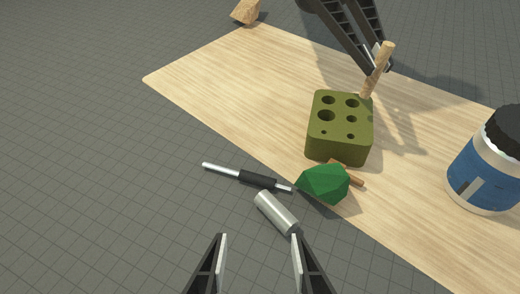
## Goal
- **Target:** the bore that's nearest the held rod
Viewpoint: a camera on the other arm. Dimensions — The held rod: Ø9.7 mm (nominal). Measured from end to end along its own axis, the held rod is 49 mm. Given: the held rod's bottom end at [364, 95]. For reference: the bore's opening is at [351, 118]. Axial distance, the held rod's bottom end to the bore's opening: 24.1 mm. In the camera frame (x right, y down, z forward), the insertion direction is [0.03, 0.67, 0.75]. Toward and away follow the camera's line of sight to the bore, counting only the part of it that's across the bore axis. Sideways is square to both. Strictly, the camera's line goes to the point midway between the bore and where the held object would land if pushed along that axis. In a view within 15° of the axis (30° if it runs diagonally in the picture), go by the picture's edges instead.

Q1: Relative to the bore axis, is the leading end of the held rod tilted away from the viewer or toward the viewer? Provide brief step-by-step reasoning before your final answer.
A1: Leading end at [364, 95]
30 mm back along its center line: [378, 66]
If it were straight, that would be at [373, 66]
The difference has a component of 1.9 px away from the viewer
At about 0.65 px/mm, that's 1.9 / 0.65 = 2.9 mm
Its back end leans asin(2.9 / 30) = 6° that way, so its leading end points toward the viewer
=> toward
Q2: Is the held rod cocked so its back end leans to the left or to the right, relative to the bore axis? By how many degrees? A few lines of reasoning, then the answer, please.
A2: Leading end at [364, 95]
30 mm back along its center line: [378, 66]
If it were straight, that would be at [373, 66]
The difference has a component of 4.8 px to the right
At about 1.28 px/mm, that's 4.8 / 1.28 = 3.8 mm
Its back end leans asin(3.8 / 30) = 7° that way, so its leading end points to the left
=> right, 7 degrees
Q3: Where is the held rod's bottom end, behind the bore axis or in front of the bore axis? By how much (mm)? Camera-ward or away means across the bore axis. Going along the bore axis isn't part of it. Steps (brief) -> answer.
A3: Leading end at [364, 95], bore at [351, 118]
Gap along the axis ≈ 24.1 mm
Pushed straight in, it lands at [357, 115]
Its miss has a component of 4.2 px away from the viewer
Scale that way ≈ 0.68 px/mm
Offset = 4.2 / 0.68 = 6.2 mm
=> behind, 6.2 mm
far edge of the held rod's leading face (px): [364, 93]
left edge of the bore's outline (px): [346, 117]
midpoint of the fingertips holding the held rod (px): [380, 70]
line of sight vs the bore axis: 50 degrees
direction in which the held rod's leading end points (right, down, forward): [-0.13, 0.69, 0.71]
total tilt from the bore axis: 9 degrees
